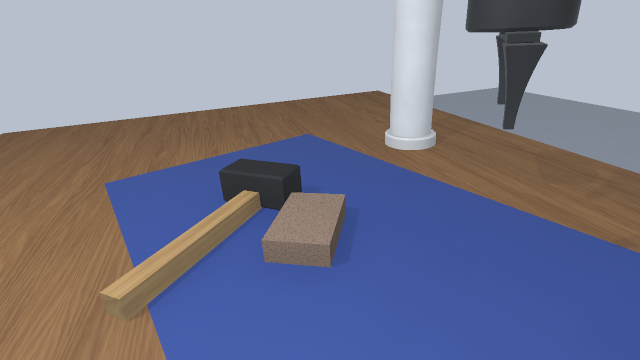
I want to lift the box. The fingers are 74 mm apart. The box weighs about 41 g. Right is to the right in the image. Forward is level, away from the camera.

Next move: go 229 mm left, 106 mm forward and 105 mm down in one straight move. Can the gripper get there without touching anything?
No.
